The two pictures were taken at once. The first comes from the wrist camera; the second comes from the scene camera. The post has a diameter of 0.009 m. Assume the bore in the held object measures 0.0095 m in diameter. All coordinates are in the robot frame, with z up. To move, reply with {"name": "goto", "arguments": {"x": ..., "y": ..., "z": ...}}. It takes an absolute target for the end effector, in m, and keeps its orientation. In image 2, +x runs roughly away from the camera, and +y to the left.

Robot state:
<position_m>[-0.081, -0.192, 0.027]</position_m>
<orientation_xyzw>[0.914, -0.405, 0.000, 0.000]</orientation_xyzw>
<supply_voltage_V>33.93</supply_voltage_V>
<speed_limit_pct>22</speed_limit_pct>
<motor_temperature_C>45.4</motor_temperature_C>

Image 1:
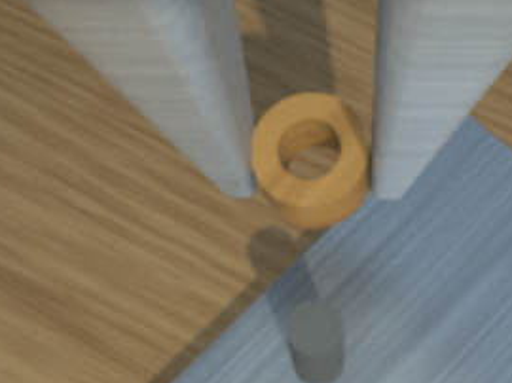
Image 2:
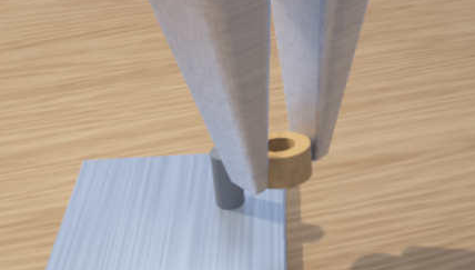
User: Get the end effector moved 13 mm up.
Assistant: {"name": "goto", "arguments": {"x": -0.081, "y": -0.192, "z": 0.040}}

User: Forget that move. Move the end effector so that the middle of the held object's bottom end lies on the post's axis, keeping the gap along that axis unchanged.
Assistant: {"name": "goto", "arguments": {"x": -0.063, "y": -0.176, "z": 0.027}}
